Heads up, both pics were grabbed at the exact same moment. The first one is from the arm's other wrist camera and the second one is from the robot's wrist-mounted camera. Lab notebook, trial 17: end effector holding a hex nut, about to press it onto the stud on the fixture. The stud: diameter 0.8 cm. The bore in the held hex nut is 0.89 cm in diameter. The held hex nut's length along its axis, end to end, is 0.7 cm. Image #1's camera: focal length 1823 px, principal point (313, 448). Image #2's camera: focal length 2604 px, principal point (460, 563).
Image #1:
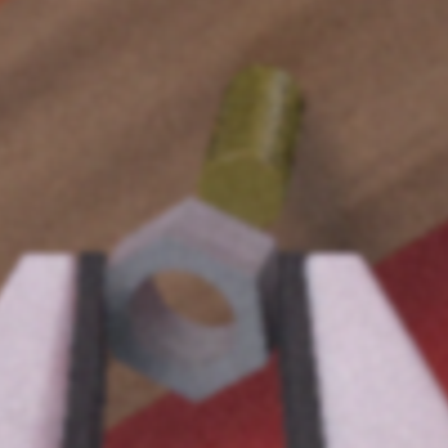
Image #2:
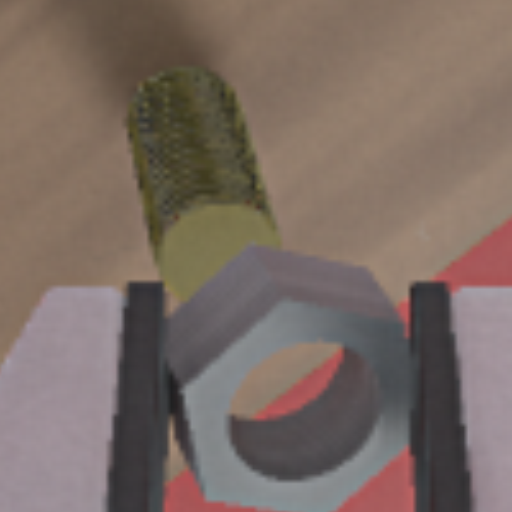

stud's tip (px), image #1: (240, 195)
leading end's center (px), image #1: (206, 279)
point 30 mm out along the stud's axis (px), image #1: (195, 382)
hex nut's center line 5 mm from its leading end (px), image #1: (188, 309)
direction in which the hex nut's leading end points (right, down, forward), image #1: [0.23, -0.55, 0.80]
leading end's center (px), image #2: (269, 351)
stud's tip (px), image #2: (219, 256)
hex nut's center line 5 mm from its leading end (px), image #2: (295, 396)
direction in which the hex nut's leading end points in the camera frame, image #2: [-0.34, -0.55, 0.76]
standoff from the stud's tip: 13.2 mm
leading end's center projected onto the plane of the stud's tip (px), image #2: (240, 242)
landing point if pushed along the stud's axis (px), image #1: (225, 204)
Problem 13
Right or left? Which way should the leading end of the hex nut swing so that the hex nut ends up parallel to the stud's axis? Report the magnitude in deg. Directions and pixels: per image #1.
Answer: left, 9°
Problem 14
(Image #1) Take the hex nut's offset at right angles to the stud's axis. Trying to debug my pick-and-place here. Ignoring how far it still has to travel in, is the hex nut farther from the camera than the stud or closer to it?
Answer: Farther
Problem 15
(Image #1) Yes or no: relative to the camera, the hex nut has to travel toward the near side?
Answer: Yes
